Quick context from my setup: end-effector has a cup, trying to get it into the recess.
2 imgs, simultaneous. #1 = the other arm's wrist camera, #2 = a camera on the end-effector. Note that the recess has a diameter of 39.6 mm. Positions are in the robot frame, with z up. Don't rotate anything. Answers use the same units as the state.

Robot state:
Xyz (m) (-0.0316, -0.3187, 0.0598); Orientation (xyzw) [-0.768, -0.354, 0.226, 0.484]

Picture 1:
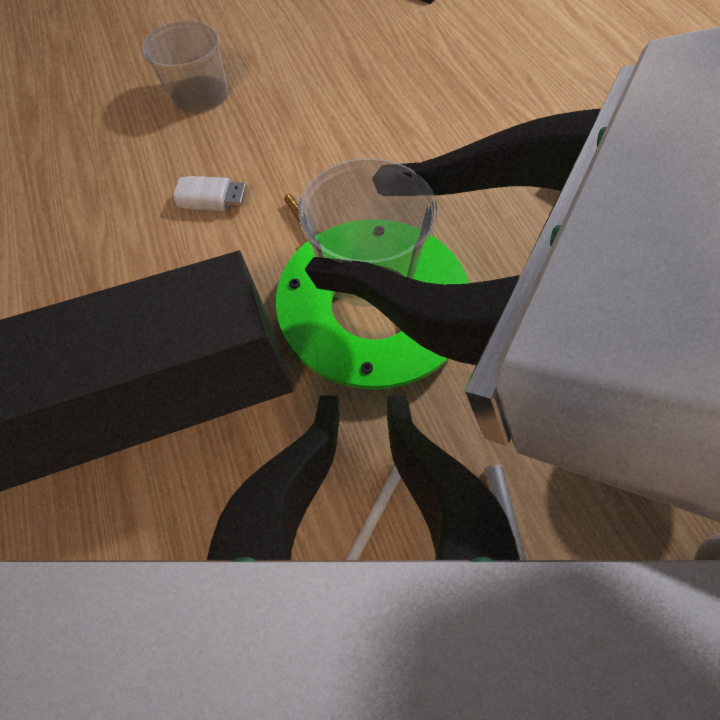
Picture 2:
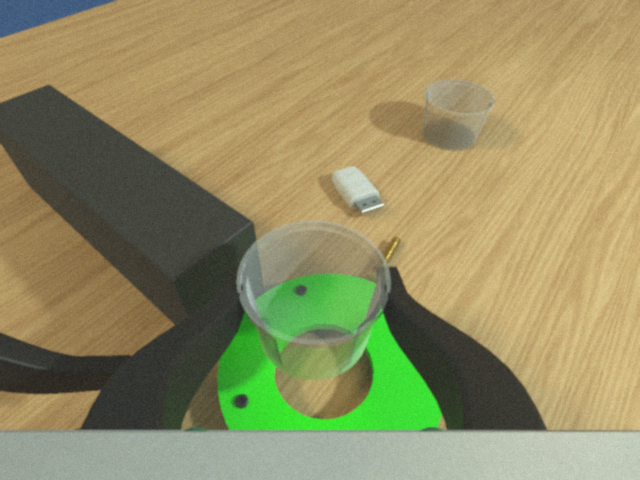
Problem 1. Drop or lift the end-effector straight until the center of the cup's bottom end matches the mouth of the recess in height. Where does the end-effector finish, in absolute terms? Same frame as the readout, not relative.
(-0.0316, -0.3187, 0.0302)
